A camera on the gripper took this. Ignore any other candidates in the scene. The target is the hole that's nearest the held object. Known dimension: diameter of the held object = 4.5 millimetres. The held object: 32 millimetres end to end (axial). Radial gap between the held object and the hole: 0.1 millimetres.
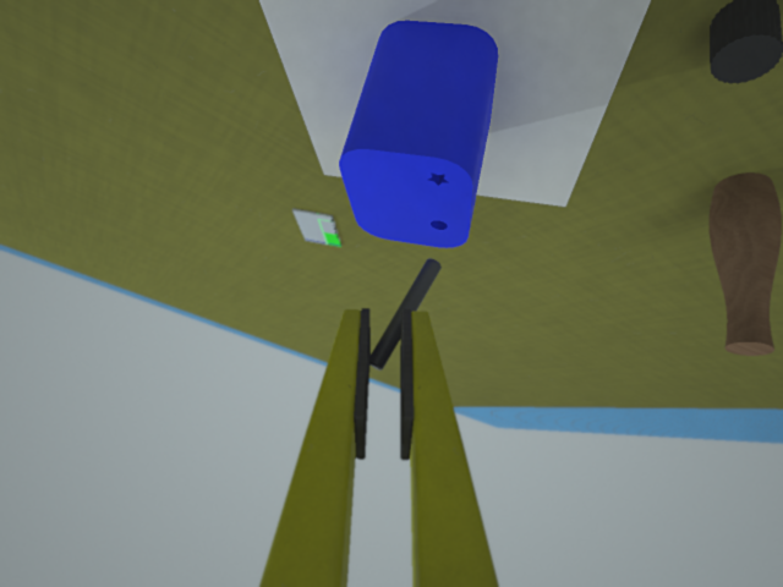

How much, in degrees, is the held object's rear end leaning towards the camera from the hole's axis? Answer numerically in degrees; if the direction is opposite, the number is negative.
-4
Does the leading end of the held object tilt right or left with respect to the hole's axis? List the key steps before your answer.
Leading end at [434, 262]
30 mm back along its center line: [377, 360]
If it were straight, that would be at [411, 371]
The difference has a component of 35.5 px left
At about 4.07 px/mm, that's 35.5 / 4.07 = 8.7 mm
Its rear end leans asin(8.7 / 30) = 17° that way, so its leading end points right
=> right
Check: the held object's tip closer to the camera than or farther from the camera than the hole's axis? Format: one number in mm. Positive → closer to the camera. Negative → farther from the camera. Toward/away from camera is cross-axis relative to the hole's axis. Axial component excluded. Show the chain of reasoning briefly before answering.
Leading end at [434, 262], hole at [439, 225]
Gap along the axis ≈ 11.0 mm
Pushed straight in, it lands at [442, 226]
Its miss has a component of 0.8 px farther from the camera
Scale that way ≈ 1.85 px/mm
Offset = 0.8 / 1.85 = 0.4 mm
=> -0.4
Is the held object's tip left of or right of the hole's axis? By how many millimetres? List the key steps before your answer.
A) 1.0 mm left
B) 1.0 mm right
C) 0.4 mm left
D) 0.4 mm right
Leading end at [434, 262], hole at [439, 225]
Gap along the axis ≈ 11.0 mm
Pushed straight in, it lands at [442, 226]
Its miss has a component of 3.8 px right
Scale that way ≈ 3.68 px/mm
Offset = 3.8 / 3.68 = 1.0 mm
=> B
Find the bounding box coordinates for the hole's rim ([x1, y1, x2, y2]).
[430, 220, 447, 229]
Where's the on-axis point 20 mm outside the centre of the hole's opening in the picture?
[424, 291]
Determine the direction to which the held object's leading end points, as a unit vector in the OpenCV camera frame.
[0.50, -0.83, 0.26]
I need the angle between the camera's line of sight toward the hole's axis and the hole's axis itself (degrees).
60 deg
